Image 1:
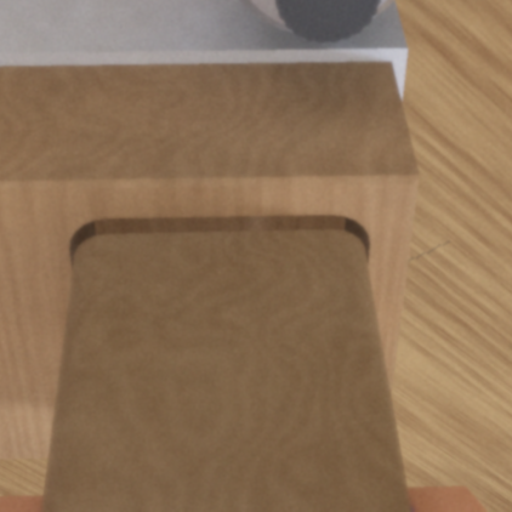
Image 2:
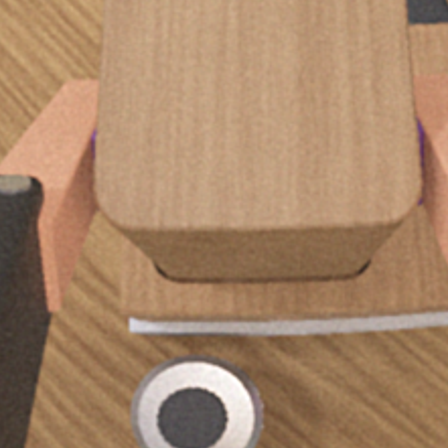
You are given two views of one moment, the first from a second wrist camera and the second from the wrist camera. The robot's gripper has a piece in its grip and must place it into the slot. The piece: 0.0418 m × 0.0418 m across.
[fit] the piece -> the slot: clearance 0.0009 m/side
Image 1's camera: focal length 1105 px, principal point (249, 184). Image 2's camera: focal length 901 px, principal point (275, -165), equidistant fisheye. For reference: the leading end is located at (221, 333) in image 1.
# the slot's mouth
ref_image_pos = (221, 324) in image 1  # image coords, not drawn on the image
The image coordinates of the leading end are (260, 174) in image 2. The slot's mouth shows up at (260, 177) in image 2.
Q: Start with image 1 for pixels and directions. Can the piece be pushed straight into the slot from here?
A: Yes. It's lined up and straight, so push it straight in.
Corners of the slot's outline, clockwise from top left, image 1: (65, 218), (373, 213), (353, 413), (91, 418)
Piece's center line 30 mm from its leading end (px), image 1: (225, 499)
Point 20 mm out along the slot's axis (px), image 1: (222, 428)
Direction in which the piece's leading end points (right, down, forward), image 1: [-0.04, -0.62, 0.78]
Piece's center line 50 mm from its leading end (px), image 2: (257, 105)
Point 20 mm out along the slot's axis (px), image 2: (260, 154)
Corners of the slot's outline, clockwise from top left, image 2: (154, 77), (362, 73), (374, 278), (151, 283)
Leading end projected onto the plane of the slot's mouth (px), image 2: (260, 176)
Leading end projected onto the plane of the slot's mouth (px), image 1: (221, 324)
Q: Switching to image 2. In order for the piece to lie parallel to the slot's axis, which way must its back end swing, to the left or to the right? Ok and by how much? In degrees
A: 0°
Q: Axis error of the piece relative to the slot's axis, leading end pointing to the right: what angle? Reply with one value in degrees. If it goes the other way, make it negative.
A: 0
